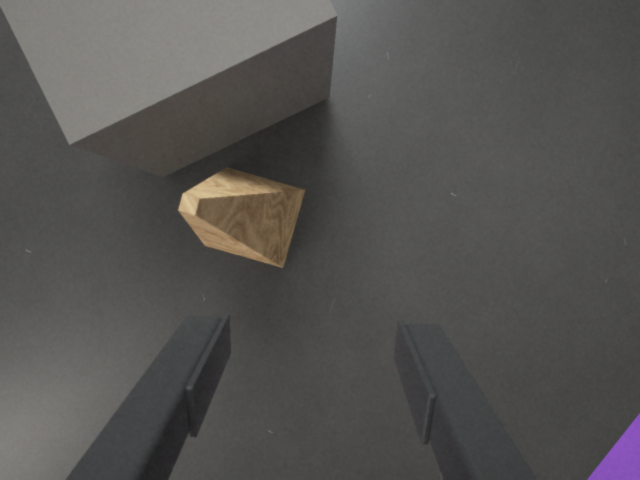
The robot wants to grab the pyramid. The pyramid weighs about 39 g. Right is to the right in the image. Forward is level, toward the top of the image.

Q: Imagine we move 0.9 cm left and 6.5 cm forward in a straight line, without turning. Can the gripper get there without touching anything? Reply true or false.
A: false
